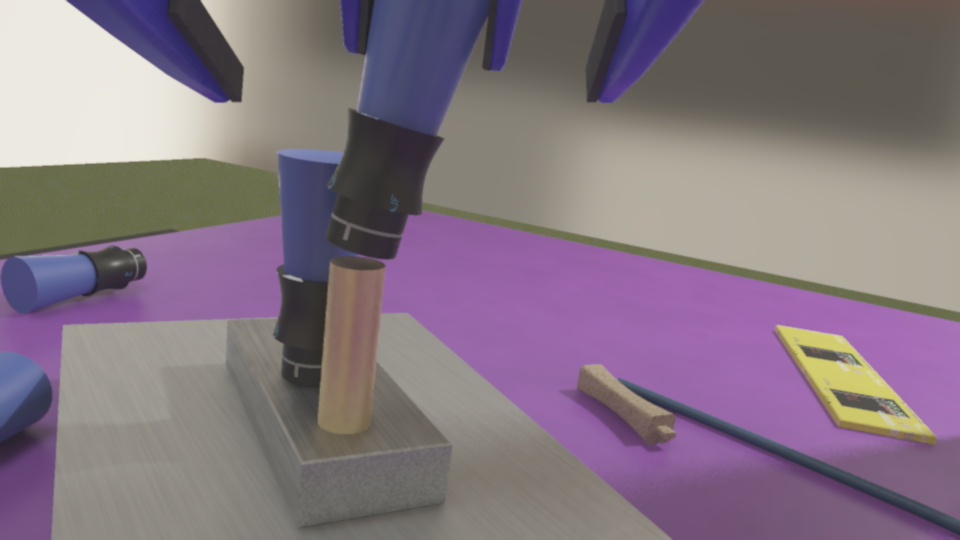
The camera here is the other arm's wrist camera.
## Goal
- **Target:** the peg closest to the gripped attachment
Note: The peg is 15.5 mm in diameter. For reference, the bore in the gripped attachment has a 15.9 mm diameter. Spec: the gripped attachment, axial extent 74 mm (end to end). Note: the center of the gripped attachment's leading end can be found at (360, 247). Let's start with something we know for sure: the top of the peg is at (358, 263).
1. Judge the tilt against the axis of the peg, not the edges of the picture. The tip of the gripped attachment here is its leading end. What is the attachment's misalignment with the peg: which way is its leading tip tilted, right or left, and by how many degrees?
Left, 11 degrees
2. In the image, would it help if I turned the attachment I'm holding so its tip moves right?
Yes
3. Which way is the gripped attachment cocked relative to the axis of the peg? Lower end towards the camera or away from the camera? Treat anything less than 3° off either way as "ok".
ok
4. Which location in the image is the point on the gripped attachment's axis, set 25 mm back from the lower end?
(385, 162)
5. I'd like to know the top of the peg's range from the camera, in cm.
21.2 cm
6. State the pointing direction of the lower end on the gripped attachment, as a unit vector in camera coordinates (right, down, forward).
[-0.30, 0.93, 0.18]
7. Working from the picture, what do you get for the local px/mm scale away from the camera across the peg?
0.9
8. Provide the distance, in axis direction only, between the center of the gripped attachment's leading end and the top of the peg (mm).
4.0
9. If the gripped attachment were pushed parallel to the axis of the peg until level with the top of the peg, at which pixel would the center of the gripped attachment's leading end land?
(359, 261)
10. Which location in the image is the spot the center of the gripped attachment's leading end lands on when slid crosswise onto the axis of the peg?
(359, 249)
